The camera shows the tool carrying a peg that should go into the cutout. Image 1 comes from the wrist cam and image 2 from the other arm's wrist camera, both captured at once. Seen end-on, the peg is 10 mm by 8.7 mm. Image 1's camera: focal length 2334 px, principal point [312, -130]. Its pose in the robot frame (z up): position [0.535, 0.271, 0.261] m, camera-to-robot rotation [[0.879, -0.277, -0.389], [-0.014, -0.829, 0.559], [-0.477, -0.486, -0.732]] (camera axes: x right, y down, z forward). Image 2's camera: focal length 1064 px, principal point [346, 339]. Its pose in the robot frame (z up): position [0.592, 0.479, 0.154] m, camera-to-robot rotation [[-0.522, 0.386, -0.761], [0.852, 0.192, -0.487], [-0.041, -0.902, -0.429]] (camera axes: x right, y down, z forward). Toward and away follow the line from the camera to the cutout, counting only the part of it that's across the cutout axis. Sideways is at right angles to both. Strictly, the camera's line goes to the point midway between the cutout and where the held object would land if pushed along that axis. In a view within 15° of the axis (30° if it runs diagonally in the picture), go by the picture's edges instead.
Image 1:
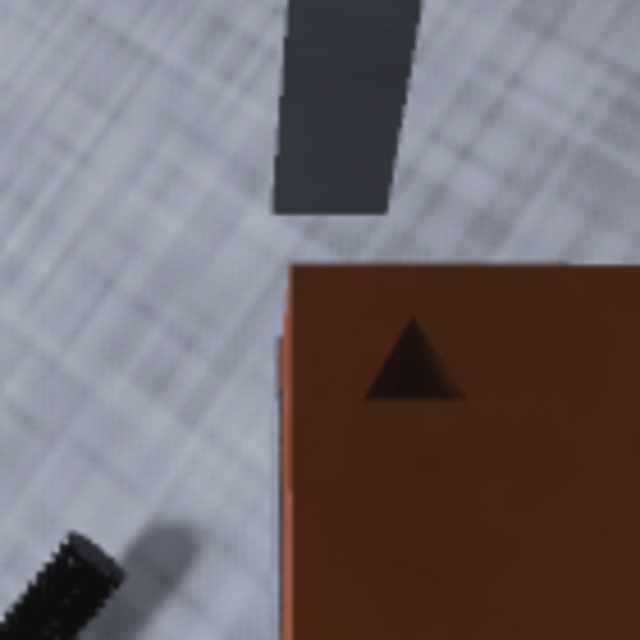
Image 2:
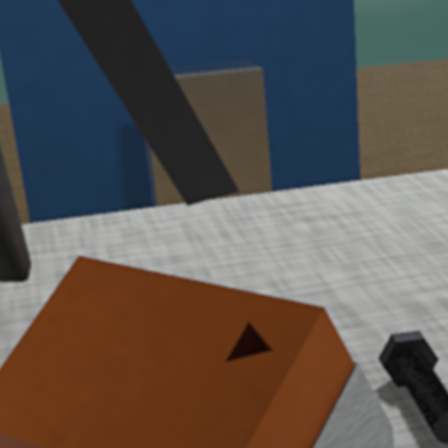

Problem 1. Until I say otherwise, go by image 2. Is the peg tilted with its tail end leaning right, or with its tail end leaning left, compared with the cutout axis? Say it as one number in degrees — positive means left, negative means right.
0
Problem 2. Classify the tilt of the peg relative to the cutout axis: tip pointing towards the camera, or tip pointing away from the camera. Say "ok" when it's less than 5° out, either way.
ok
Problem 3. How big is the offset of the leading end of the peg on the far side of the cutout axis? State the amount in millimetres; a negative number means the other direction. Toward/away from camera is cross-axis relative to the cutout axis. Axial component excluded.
4
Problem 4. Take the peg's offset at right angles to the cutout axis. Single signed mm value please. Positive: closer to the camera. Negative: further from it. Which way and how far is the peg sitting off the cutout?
-4
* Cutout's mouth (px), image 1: [414, 371]
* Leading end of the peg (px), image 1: [328, 184]
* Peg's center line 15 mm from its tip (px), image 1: [338, 101]
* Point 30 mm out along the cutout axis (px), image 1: [442, 241]
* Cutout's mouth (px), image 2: [248, 344]
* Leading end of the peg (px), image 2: [213, 187]
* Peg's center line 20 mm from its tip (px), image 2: [164, 104]
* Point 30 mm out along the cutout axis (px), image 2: [185, 249]
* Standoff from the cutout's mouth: 35 mm
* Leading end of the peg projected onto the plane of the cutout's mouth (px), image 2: [283, 306]
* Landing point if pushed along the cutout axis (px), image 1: [309, 343]
